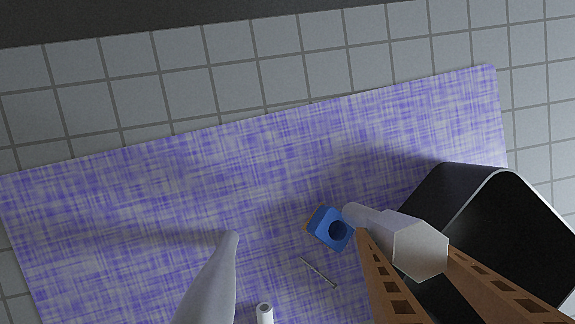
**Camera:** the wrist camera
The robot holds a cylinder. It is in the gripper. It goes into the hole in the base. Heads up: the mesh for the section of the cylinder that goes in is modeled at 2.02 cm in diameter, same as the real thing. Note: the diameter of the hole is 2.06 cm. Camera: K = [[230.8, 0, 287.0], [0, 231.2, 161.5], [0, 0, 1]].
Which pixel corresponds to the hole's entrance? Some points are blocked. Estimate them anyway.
(337, 230)
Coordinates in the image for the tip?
(352, 213)
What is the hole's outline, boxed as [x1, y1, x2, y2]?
[328, 220, 346, 241]
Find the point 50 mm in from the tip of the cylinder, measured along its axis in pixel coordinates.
(373, 224)
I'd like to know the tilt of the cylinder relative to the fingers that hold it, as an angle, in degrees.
17 degrees
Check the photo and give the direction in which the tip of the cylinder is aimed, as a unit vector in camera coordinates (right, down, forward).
[0.01, 0.07, 1.00]
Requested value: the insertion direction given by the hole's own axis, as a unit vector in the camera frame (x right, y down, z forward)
[-0.25, 0.09, 0.96]
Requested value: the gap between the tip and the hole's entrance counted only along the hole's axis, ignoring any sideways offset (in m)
0.031 m
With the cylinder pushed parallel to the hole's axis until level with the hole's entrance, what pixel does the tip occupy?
(337, 209)
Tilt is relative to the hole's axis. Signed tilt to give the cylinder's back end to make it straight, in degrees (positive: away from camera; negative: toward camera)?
+14°
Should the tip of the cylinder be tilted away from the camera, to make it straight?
No
